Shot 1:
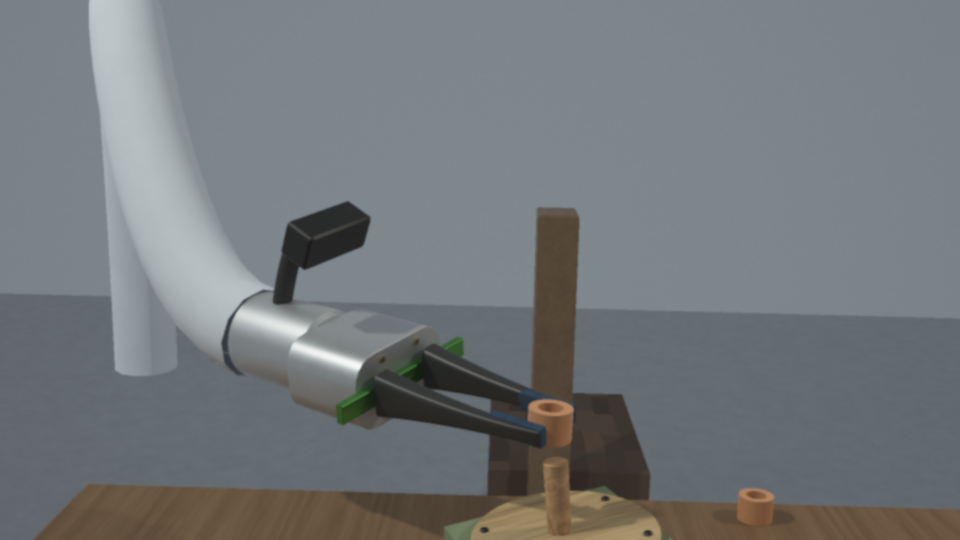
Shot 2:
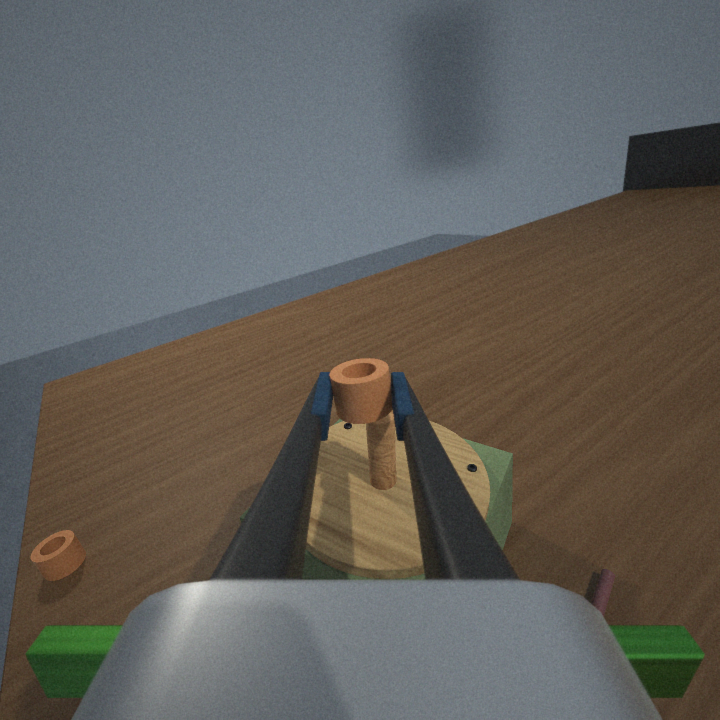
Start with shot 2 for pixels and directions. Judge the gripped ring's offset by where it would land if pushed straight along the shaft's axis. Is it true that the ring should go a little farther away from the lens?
Yes
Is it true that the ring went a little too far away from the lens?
No
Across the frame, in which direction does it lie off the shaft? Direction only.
left
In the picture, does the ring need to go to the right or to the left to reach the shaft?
It needs to go to the right.
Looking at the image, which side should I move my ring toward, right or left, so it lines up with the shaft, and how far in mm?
Right, 7 mm
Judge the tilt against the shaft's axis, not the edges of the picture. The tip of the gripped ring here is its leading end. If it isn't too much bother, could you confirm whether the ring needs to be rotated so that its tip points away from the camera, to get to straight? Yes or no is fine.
Yes
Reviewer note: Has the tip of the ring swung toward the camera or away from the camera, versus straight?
The tip has swung 6° toward the camera.
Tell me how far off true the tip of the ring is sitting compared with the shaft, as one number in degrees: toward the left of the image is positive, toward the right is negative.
-4°
